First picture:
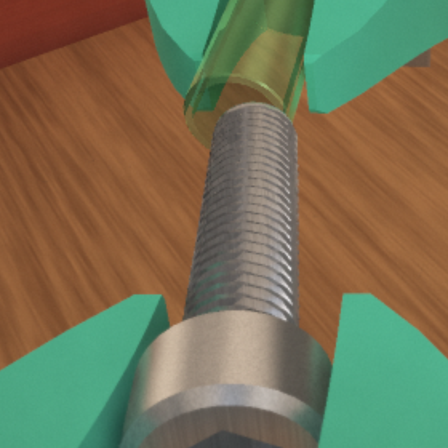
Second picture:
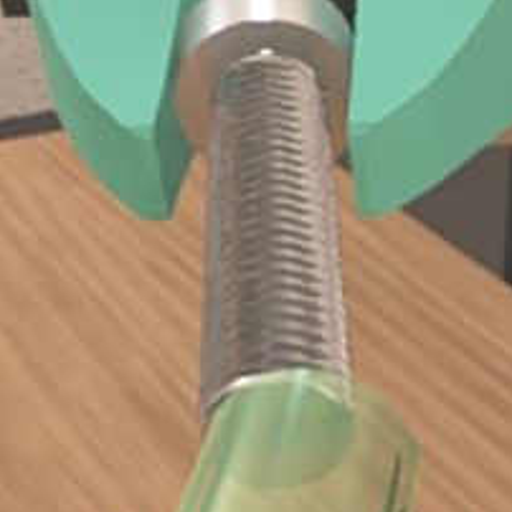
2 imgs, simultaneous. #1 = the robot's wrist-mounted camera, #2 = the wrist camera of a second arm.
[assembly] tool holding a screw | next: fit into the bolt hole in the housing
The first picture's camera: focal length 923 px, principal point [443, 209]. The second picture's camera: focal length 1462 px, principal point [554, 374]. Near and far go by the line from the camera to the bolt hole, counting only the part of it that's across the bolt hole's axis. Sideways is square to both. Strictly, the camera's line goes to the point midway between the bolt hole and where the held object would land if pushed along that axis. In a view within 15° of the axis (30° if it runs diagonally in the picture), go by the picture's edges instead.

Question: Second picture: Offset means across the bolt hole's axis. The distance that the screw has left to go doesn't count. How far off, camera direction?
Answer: 2.2 mm too far from the camera.

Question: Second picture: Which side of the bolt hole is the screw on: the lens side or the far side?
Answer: the far side

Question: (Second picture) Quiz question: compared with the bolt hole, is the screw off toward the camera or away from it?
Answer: Away from it

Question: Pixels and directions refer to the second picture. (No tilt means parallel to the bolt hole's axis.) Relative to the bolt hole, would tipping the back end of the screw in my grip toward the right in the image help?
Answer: Yes

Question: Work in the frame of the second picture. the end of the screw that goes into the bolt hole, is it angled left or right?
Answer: right

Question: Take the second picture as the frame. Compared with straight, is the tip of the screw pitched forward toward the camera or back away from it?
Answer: The tip is pitched back away from the camera.

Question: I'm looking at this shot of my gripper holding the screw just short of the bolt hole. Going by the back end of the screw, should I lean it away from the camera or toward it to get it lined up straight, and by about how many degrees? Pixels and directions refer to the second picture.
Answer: Away from the camera, 5°

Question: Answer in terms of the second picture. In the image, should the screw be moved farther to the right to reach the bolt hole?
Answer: Yes

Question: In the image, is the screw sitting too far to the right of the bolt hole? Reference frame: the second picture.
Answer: No

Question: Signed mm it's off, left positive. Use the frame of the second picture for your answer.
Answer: 3.9 mm
